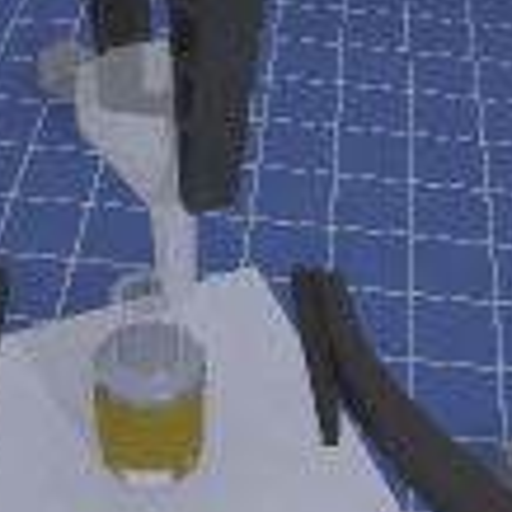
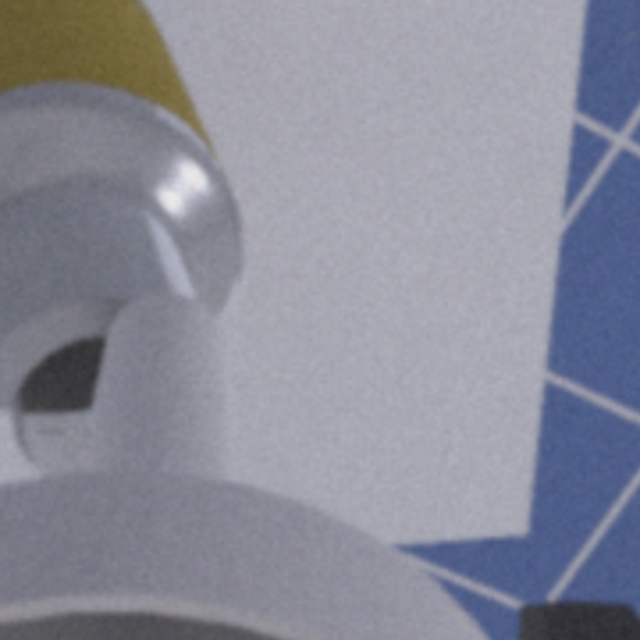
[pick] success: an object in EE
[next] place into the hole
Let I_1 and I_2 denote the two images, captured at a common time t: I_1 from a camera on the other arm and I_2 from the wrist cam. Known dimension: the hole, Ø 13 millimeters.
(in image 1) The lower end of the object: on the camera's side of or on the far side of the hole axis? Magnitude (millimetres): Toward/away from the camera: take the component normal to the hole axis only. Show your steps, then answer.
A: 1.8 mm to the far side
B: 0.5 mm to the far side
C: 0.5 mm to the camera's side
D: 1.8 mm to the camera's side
Image 1: leading end at (178, 293), hole at (146, 296)
Image 2: leading end at (167, 347), hole at (99, 413)
Let g be the gap along the axis, d the offset away from image 1's camera, and s the offset to the right in image 1
s ≈ 8.1 mm
In image 1 it looks 0.7 mm out along the axis: 0.68 g + 0.73 d - 0.01 s = 0.7
In image 2 it looks -3.4 mm out along the axis: 0.52 g - 0.46 d - 0.72 s = -3.4
Solving: g = 3.1 mm, d = -1.8 mm
Answer: D
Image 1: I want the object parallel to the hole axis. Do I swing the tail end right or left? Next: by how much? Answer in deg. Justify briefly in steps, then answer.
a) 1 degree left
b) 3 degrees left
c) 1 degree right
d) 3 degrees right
Leading end at (178, 293)
50 mm back along its center line: (166, 118)
If it were straight, that would be at (177, 140)
The difference has a component of 10.6 px left
At about 4.4 px/mm, that's 10.6 / 4.4 = 2.4 mm
Its tail end leans asin(2.4 / 50) = 3° that way, so its leading end points right
Answer: d
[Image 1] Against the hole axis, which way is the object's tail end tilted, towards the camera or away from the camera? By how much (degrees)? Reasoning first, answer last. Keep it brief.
Leading end at (178, 293)
50 mm back along its center line: (166, 118)
If it were straight, that would be at (177, 140)
The difference has a component of 25.1 px away from the camera
At about 2.73 px/mm, that's 25.1 / 2.73 = 9.2 mm
Its tail end leans asin(9.2 / 50) = 11° that way, so its leading end points towards the camera
Answer: away, 11 degrees
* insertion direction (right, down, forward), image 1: [0.02, 0.69, 0.72]
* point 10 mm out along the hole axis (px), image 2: (117, 485)
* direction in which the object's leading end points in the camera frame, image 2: [0.00, -0.41, 0.91]
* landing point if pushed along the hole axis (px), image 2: (161, 326)
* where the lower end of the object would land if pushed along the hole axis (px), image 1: (178, 301)
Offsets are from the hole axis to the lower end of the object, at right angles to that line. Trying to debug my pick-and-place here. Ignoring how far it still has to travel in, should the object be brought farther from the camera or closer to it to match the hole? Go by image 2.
Farther
